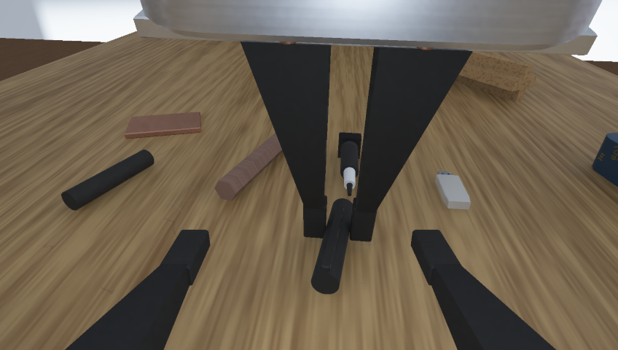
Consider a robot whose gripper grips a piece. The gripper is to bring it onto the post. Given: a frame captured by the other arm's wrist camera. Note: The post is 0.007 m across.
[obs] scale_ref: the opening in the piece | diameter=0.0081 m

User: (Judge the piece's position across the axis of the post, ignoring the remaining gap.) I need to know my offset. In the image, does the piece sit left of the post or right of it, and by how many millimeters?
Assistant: Left of it, 3 mm

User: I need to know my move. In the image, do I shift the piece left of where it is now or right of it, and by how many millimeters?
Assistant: Right of it, 3 mm

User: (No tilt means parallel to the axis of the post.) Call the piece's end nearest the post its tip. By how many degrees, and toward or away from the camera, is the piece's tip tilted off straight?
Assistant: 2 degrees, away from the camera.

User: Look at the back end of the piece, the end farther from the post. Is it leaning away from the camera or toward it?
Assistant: Toward it

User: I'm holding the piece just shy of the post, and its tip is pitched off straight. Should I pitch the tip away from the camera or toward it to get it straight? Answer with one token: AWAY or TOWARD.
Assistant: TOWARD

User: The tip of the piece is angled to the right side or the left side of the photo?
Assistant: It is angled to the right side.

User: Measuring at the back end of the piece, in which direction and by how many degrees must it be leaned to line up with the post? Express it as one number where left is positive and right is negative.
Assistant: -7°
